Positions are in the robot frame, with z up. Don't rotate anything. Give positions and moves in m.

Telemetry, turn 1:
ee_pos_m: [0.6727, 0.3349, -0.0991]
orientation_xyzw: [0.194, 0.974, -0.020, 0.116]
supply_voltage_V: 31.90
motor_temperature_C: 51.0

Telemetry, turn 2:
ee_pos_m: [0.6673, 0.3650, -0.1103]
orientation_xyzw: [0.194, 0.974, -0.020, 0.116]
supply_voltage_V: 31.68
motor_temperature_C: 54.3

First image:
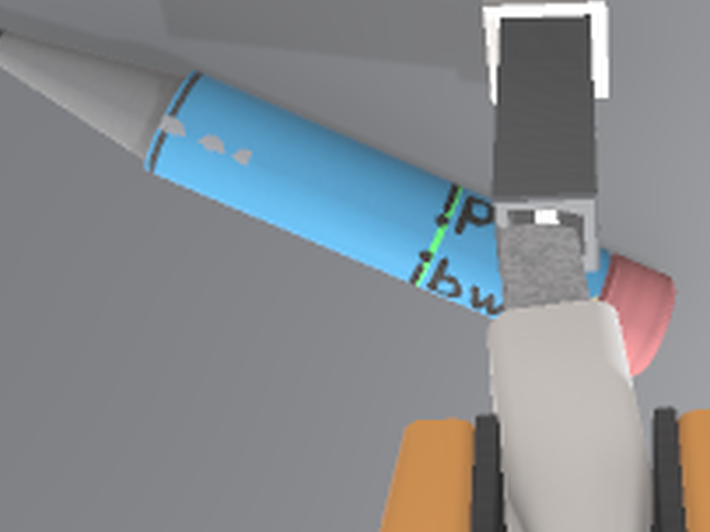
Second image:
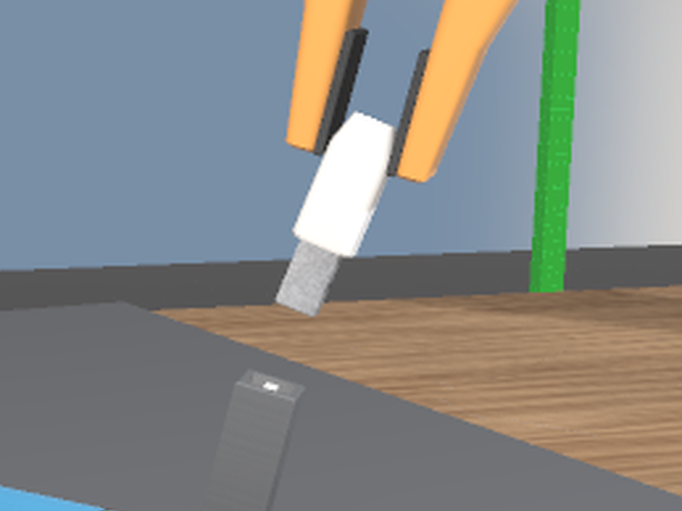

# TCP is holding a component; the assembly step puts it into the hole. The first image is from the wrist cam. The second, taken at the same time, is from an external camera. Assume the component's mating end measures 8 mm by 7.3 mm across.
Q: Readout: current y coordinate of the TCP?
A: 0.3650 m
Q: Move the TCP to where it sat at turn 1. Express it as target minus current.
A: [0.0054, -0.0301, 0.0112]
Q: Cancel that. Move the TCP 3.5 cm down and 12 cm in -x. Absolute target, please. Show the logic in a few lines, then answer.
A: Now at [0.6673, 0.3650, -0.1103]
Move by [-0.1200, 0.0000, -0.0350]
x: 0.6673 - 0.1200 = 0.5473
y: 0.3650 + 0.0000 = 0.3650
z: -0.1103 - 0.0350 = -0.1453
Final answer: [0.5473, 0.3650, -0.1453]
